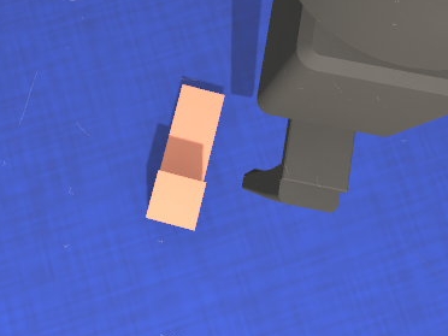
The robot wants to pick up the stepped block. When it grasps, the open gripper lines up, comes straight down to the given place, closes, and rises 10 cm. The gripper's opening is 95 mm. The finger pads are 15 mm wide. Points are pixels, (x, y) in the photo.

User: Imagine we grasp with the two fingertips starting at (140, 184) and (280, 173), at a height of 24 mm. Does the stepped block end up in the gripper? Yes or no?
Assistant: Yes
